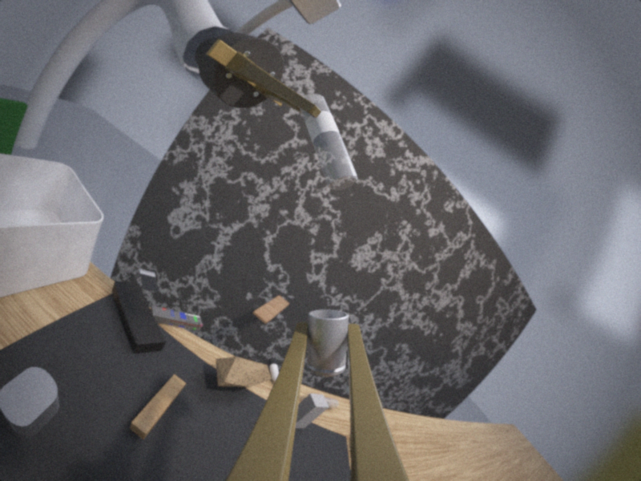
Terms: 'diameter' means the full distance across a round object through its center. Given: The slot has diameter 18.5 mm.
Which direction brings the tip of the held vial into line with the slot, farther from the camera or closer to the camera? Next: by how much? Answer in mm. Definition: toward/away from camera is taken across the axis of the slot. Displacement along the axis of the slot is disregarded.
Hard to tell from this view: probably between 7.0 mm closer and 3.0 mm farther. A closer look or another angle would help.
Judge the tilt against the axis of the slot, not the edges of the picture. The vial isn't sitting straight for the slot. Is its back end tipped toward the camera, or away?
Away
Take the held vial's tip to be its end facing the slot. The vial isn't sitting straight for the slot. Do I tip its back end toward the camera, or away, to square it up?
Toward
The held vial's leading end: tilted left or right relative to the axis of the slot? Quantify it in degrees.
20° right
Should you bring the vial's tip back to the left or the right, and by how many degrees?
The left, 20°
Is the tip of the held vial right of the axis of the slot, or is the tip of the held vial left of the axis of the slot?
Right
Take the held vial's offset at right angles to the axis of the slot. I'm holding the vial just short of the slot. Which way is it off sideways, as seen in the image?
Right.
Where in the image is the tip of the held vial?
(343, 184)
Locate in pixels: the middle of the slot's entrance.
(328, 314)
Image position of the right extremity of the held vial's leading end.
(356, 180)
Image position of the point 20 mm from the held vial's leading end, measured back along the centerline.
(331, 153)
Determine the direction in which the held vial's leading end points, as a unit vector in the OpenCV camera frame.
[0.30, 0.94, -0.17]
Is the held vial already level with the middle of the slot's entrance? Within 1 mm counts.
No
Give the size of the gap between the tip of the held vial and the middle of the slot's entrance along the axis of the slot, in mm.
68.5
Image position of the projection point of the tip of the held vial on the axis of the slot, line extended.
(333, 184)
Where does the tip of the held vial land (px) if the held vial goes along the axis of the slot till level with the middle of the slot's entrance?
(339, 315)
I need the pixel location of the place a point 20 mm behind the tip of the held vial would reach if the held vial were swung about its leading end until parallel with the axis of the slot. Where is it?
(344, 149)
